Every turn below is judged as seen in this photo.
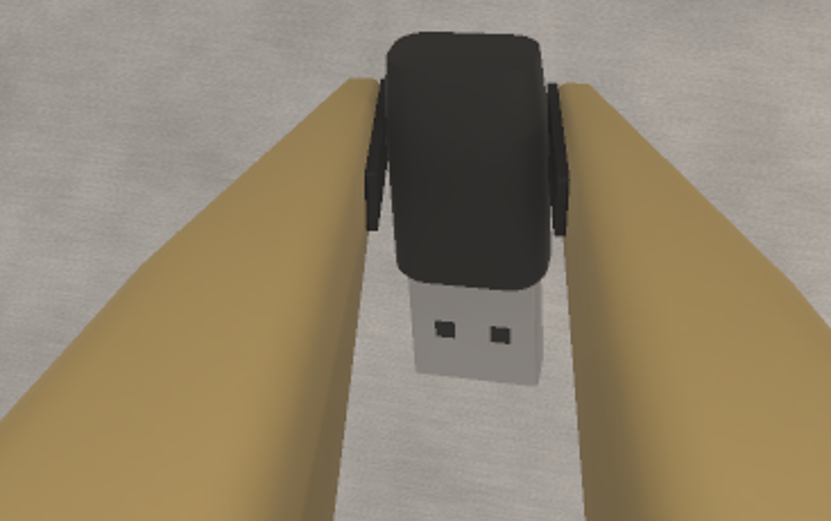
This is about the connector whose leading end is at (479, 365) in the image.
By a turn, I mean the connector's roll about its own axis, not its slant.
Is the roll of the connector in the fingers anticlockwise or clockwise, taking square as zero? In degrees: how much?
11° clockwise
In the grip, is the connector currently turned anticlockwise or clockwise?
clockwise
